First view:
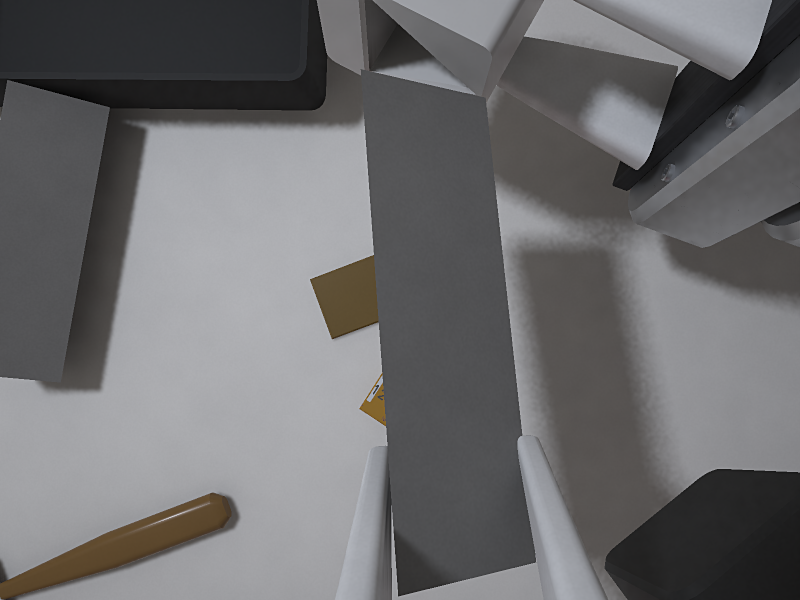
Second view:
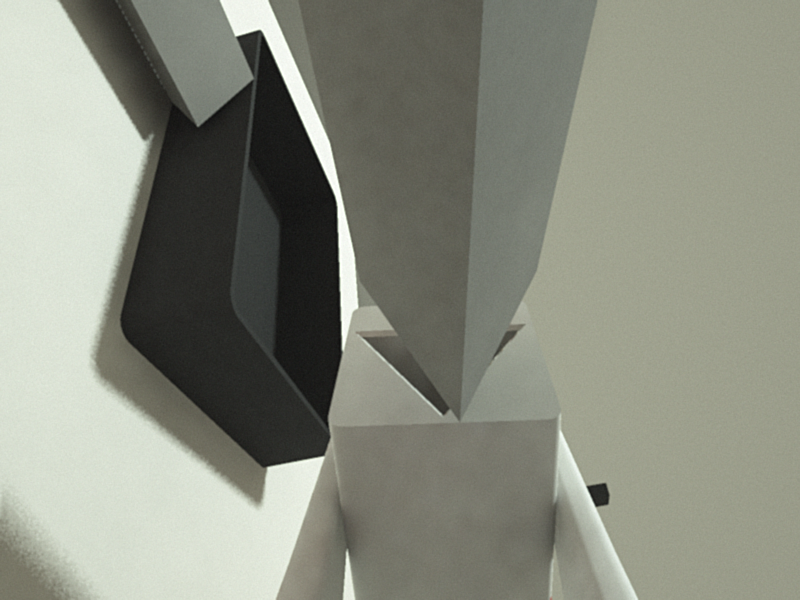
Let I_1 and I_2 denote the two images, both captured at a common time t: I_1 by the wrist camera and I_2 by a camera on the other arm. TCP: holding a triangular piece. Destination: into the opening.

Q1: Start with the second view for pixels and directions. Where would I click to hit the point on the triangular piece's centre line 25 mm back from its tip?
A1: (452, 240)
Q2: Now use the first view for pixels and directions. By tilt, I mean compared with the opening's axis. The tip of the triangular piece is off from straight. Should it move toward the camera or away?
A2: toward
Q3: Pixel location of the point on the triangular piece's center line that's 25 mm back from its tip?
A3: (413, 200)
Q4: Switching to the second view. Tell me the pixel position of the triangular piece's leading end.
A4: (451, 320)
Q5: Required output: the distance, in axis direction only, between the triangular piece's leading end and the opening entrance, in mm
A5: 11.8
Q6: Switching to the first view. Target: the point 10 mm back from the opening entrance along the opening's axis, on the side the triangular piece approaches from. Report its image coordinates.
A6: (380, 87)
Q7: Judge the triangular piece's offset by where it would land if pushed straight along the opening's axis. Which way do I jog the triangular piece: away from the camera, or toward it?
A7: away
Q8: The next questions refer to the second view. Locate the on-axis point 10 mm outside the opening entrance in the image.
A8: (438, 310)
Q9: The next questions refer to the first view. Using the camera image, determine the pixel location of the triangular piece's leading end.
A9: (405, 103)
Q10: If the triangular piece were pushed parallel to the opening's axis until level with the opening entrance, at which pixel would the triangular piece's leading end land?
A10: (428, 65)
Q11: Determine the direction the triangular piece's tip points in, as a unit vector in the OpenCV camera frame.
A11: [-0.08, -0.98, 0.18]
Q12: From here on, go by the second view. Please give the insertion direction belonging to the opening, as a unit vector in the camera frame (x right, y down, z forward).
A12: [0.07, 0.90, 0.43]
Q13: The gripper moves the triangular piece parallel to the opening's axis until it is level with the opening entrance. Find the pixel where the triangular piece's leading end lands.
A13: (453, 374)
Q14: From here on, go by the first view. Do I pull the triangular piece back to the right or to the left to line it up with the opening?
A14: left
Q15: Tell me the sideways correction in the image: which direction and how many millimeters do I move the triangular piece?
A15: Left, 7.4 mm
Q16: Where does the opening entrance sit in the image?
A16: (399, 55)
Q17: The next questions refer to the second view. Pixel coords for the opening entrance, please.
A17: (440, 353)
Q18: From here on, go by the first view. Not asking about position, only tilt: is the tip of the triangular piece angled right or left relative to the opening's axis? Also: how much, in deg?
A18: 32° left
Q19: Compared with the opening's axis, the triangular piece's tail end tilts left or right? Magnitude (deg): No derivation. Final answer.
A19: 32° right
